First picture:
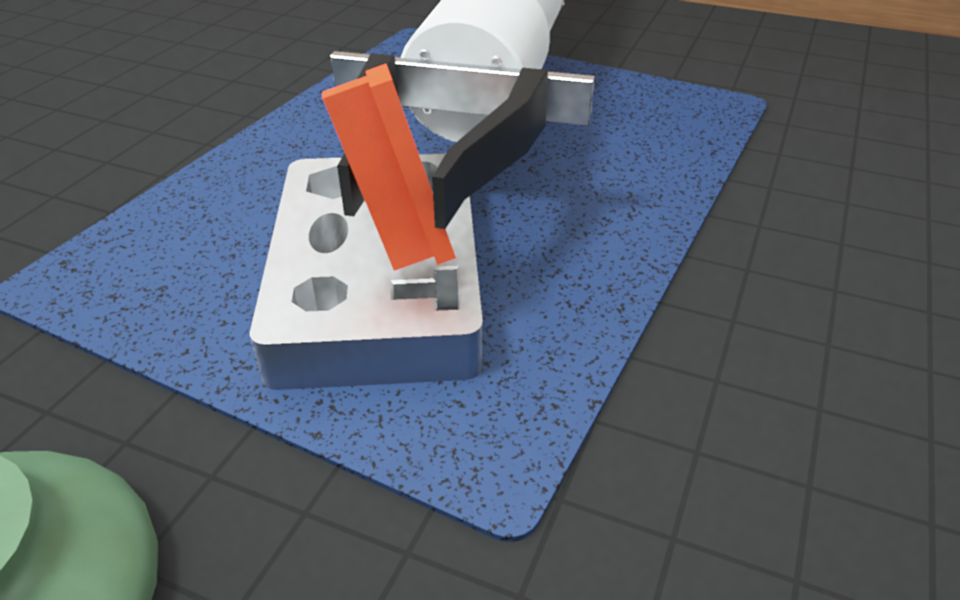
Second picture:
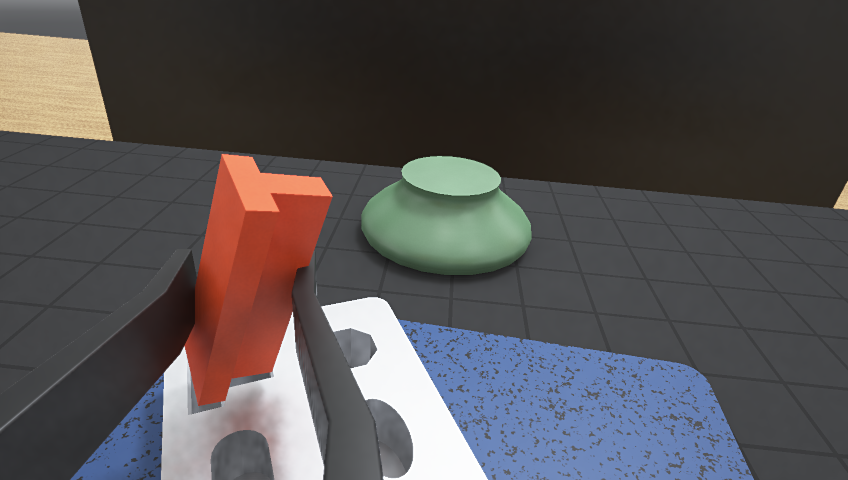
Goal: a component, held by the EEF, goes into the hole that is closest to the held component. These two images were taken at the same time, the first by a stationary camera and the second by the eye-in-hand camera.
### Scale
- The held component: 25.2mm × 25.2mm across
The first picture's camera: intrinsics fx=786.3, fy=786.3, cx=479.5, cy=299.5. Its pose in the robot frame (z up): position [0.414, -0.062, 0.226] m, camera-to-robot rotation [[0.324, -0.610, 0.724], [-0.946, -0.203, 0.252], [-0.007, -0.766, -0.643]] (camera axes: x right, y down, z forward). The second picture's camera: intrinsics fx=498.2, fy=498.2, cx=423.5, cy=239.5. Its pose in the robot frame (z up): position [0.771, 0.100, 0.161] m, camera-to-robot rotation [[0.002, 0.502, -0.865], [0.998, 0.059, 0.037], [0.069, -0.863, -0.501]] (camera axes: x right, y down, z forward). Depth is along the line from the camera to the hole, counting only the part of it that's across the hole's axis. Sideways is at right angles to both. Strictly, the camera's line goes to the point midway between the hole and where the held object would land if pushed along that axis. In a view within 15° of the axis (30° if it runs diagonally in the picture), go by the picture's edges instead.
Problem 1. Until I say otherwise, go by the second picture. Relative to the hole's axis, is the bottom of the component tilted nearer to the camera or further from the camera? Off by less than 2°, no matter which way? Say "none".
further

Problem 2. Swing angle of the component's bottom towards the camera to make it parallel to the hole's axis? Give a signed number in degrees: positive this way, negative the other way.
10

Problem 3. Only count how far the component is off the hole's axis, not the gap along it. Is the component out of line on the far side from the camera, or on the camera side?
On the camera side, 8.1 mm.

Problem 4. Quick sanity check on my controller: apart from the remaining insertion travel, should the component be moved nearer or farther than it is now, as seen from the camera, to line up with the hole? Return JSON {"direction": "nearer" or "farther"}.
{"direction": "farther"}

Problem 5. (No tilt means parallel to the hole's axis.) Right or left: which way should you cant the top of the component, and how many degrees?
Left, 15 degrees

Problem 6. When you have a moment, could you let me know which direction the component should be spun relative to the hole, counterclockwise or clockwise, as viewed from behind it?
Clockwise

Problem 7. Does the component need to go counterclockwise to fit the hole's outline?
No

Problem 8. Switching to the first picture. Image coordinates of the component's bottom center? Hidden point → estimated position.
[422, 255]

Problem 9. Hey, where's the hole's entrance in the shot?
[425, 288]

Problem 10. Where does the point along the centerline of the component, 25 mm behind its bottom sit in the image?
[401, 201]

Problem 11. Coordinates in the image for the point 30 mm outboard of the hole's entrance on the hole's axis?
[421, 227]

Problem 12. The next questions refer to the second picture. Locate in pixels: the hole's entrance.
[230, 374]

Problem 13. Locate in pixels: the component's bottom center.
[231, 367]

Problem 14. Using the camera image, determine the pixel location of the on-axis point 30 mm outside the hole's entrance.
[219, 307]

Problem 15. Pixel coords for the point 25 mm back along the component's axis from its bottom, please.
[246, 314]

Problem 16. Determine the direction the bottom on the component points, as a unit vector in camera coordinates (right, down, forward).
[-0.38, 0.78, 0.50]

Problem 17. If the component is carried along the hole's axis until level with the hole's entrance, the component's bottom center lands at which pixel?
[235, 389]

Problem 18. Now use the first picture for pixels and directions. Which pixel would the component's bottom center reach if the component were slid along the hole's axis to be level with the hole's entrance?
[423, 276]
